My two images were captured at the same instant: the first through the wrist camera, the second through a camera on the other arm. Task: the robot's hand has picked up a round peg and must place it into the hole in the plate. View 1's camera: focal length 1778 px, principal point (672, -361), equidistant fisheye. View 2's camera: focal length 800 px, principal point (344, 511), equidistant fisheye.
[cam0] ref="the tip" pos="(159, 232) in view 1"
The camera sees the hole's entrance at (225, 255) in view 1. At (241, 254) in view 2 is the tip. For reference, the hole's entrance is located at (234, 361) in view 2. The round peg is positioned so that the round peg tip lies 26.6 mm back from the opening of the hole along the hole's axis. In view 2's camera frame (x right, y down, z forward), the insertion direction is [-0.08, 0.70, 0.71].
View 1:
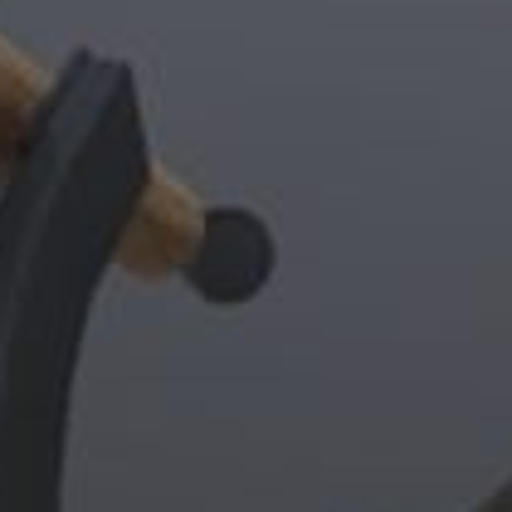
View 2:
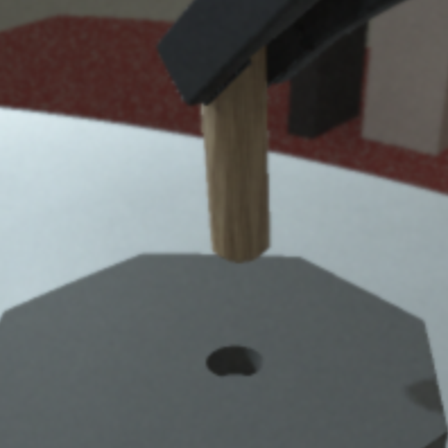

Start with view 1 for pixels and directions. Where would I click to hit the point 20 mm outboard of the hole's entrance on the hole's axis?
(180, 225)
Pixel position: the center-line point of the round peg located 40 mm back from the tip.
(10, 129)
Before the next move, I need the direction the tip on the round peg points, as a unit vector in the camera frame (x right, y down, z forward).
[0.07, 0.52, 0.85]
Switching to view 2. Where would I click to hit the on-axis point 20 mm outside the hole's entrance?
(234, 279)
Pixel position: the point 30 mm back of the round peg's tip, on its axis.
(234, 106)
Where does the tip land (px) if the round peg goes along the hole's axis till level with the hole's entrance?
(240, 366)
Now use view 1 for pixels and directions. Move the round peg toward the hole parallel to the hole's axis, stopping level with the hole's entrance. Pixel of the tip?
(222, 272)
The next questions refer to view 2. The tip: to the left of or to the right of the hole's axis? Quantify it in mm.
right, 1.3 mm
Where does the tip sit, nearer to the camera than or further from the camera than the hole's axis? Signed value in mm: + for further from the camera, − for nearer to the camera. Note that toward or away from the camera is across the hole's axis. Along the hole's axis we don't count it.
-1.7
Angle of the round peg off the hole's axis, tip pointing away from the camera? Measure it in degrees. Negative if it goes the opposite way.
1
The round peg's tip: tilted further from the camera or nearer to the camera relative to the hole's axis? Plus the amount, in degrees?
further, 1°
